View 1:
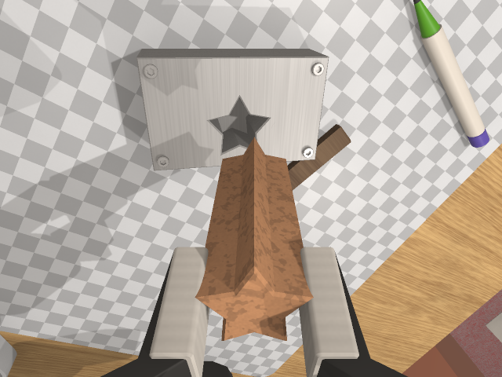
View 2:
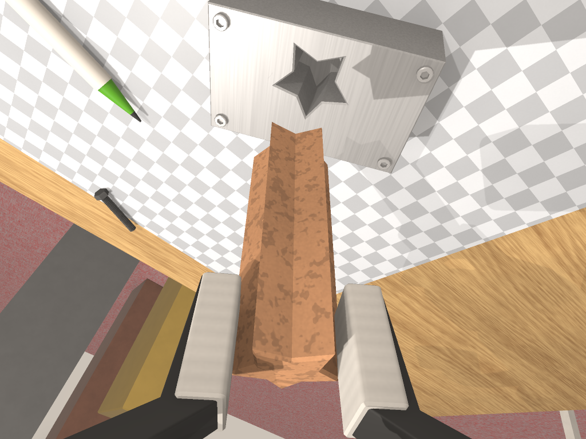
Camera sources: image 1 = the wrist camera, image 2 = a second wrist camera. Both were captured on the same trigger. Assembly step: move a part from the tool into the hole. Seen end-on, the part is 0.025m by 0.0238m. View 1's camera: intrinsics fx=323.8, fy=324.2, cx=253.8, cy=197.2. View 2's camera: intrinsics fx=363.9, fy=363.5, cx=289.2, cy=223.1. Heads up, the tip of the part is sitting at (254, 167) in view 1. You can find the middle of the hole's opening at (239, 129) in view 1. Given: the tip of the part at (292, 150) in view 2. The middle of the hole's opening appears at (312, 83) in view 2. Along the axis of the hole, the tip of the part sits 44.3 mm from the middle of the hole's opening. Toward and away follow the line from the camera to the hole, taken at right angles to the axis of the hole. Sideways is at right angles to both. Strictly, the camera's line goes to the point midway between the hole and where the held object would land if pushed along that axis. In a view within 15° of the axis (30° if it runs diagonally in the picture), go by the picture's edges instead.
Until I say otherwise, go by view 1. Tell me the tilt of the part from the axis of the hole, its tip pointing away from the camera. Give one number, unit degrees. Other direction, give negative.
5
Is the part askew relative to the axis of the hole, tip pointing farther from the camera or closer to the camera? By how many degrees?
Farther, 5 degrees
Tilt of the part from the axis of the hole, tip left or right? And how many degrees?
Right, 11 degrees
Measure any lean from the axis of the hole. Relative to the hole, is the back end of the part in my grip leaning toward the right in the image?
No
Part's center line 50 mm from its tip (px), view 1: (254, 249)
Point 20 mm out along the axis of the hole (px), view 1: (246, 144)
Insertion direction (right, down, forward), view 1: [-0.20, -0.52, 0.83]
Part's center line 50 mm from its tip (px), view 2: (289, 283)
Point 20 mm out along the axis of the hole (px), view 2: (302, 109)
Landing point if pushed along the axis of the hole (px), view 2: (316, 84)
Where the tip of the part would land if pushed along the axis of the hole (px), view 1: (236, 129)
